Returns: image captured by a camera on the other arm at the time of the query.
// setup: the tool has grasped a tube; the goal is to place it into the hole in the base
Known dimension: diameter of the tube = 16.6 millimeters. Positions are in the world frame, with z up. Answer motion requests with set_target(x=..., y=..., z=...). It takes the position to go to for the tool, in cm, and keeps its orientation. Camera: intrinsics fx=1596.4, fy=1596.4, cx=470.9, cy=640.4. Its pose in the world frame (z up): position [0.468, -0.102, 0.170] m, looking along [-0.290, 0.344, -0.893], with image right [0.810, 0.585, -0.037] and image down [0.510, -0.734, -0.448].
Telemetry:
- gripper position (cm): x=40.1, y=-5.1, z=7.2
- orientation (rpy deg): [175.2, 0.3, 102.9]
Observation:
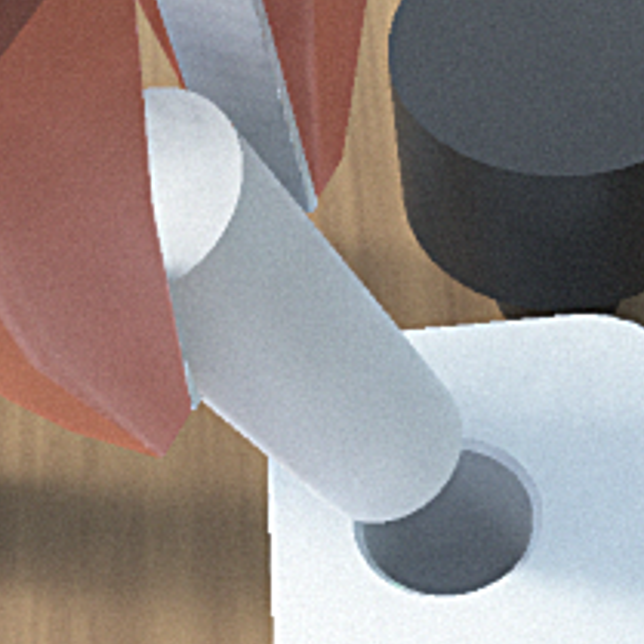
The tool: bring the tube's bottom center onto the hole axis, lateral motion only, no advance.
set_target(x=40.7, y=-5.0, z=7.2)
